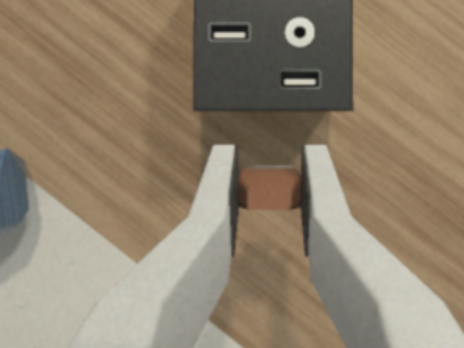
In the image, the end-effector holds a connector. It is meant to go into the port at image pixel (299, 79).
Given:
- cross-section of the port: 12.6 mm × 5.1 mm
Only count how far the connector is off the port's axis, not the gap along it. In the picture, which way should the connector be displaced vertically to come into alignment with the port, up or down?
Up
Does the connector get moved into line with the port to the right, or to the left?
right
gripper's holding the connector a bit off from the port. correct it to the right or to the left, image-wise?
to the right
